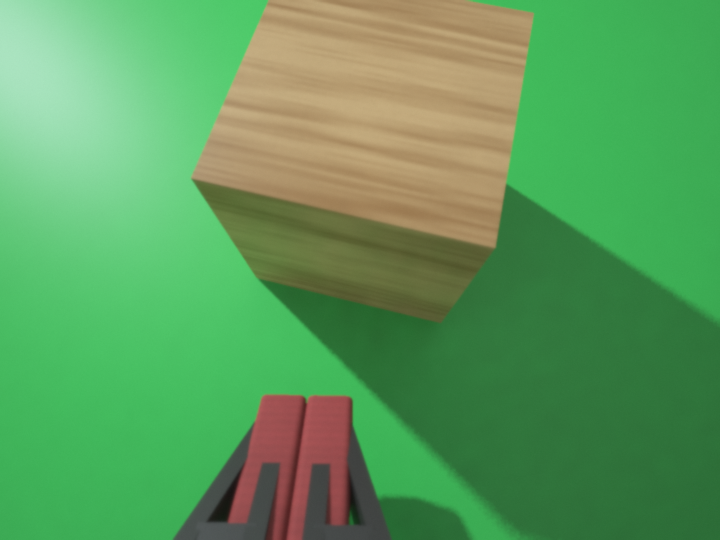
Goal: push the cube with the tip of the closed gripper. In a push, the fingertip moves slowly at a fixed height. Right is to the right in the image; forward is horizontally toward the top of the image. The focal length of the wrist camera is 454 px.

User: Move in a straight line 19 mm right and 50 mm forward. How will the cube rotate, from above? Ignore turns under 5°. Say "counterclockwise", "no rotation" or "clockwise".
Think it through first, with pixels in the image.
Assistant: The push goes from (308, 411) to (398, 185).
In the image, it goes mostly up.
The center of mass is at (372, 167). Projected to the push's height, it's at (371, 188).
The push's line passes right of the center of mass.
Pushing up, right of the center of mass, turns it counterclockwise.
Answer: counterclockwise
